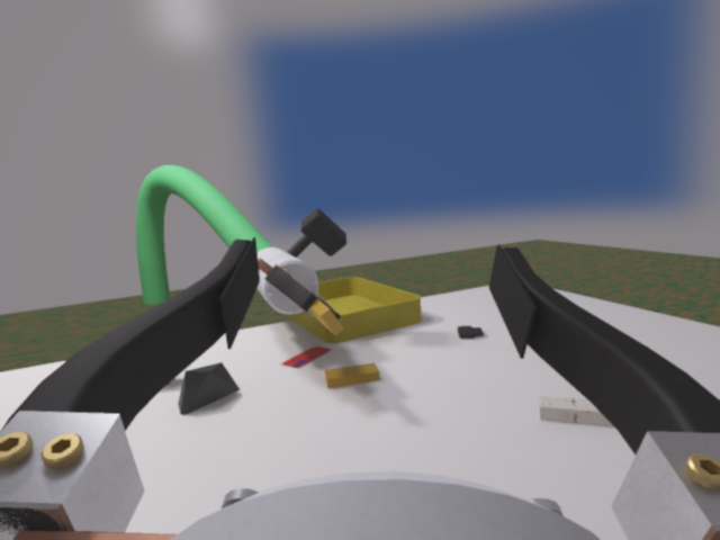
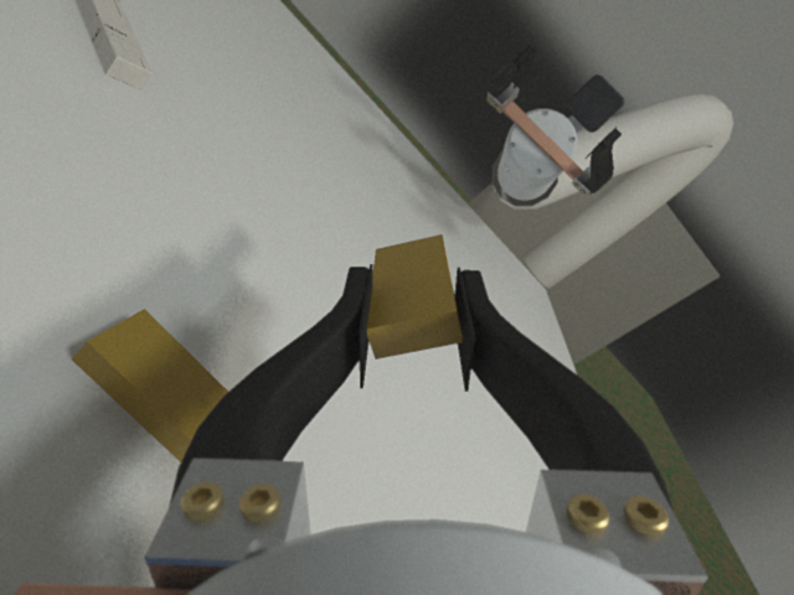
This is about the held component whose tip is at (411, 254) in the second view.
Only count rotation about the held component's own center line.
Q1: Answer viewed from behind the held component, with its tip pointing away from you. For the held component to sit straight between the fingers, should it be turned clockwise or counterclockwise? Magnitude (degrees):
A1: 15 deg clockwise

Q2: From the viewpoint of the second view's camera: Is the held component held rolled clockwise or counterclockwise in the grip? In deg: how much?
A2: 15 deg counterclockwise
